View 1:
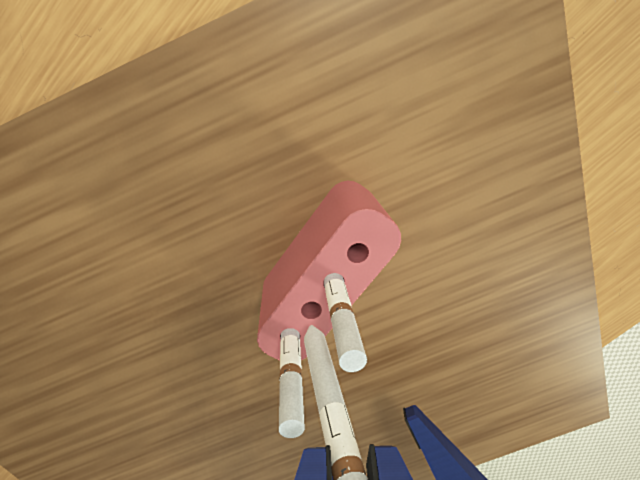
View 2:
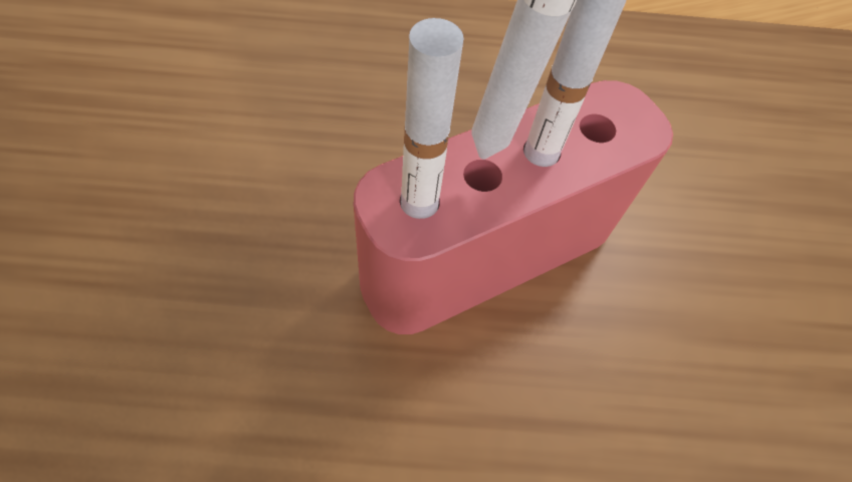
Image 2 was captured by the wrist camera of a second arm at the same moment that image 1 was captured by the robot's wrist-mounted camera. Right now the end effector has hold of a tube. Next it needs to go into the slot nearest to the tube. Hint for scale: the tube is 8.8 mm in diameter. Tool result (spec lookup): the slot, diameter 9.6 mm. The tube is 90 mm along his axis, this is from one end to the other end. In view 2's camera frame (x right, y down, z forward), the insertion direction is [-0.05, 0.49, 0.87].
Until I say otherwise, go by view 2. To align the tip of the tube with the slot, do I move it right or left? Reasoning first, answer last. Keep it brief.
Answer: Tip at (483,155), slot at (482,175)
Gap along the axis ≈ 9.8 mm
Pushed straight in, it lands at (477,179)
Its miss has a component of 4.5 px left
Scale that way ≈ 4.13 px/mm
Offset = 4.5 / 4.13 = 1.1 mm
Answer: Right

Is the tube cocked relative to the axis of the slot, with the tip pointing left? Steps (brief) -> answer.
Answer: Tip at (483,155)
30 mm back along its center line: (521,61)
If it were straight, that would be at (507,55)
The difference has a component of 14.7 px right
At about 5.49 px/mm, that's 14.7 / 5.49 = 2.7 mm
Its tail end leans asin(2.7 / 30) = 5° that way, so its tip points left
Answer: Yes

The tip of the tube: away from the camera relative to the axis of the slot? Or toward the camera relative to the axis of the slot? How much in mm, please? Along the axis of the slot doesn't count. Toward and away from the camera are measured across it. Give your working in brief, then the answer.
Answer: View 2: tip at (483,155), slot at (482,175)
View 1: tip at (311,327), slot at (311,310)
Let g be the gap along the axis, d the offset away from view 2's camera, and s the offset to the right in view 2
s ≈ -1.1 mm
In view 2 it looks 4.4 mm out along the axis: 0.59 g + 0.81 d + 0.01 s = 4.4
In view 1 it looks 7.1 mm out along the axis: 0.57 g - 0.82 d - 0.11 s = 7.1
Solving: g = 9.8 mm, d = -1.7 mm
Answer: 1.7 mm toward

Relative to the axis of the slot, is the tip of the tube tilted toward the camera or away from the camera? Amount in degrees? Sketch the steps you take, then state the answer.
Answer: If it were straight, the tube would be seen about 38° from end-on
It's seen about 37° from end-on
Its tail end leans 38 - 37 = 1° toward the camera, so its tip points away from the camera
Answer: 1° away
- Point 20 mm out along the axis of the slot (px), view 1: (314,338)
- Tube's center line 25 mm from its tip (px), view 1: (321,368)
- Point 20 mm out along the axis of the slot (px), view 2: (496,121)
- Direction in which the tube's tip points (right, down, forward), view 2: [-0.13, 0.45, 0.88]
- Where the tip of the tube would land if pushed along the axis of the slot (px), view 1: (309,314)

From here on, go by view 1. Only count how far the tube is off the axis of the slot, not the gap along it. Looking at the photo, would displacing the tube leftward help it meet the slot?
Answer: No

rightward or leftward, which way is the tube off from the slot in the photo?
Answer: leftward
